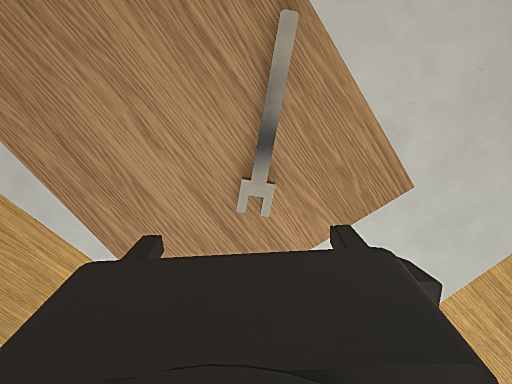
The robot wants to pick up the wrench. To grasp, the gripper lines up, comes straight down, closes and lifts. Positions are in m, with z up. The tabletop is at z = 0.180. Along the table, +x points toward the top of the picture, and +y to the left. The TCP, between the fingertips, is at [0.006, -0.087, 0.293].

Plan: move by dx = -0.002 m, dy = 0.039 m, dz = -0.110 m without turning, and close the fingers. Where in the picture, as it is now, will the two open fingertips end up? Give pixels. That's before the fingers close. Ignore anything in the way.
[155, 182] and [254, 176]

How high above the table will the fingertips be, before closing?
0.003 m

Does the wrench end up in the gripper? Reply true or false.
false

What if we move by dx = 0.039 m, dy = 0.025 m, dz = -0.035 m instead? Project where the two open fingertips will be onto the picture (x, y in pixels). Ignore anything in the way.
[131, 154] and [279, 146]

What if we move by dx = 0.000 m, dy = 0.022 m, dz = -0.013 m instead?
[130, 231] and [285, 223]

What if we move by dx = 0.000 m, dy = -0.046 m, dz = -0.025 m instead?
[251, 222] and [397, 214]

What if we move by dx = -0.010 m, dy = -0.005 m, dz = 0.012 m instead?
[167, 273] and [343, 264]

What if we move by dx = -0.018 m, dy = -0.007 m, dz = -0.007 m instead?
[182, 264] and [336, 256]

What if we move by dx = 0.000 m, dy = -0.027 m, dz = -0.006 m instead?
[216, 237] and [377, 228]

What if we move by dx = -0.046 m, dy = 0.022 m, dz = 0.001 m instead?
[132, 314] and [283, 307]

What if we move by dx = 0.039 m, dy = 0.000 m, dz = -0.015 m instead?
[163, 163] and [329, 153]
